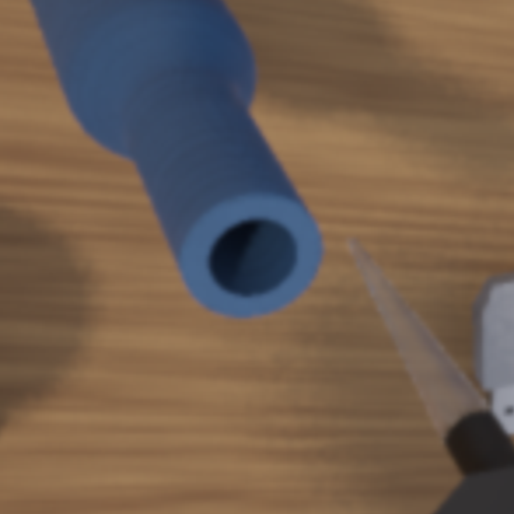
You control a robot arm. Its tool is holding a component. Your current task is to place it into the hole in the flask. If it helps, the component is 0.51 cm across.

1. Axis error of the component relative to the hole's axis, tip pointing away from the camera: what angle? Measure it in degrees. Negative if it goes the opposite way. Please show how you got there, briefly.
Tip at (352, 242)
30 mm back along its center line: (426, 359)
If it were straight, that would be at (426, 359)
The difference has a component of 0.0 px away from the camera
At about 9.01 px/mm, that's 0.0 / 9.01 = 0.0 mm
Its tail end leans asin(0.0 / 30) = 0° that way
=> 0

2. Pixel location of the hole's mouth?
(253, 257)

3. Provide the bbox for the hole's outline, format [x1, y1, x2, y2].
[208, 218, 297, 296]

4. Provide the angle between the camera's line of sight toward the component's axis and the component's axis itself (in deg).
26 degrees

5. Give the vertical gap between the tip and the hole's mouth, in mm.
6.5 mm

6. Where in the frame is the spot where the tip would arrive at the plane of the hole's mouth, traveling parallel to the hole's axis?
(338, 220)
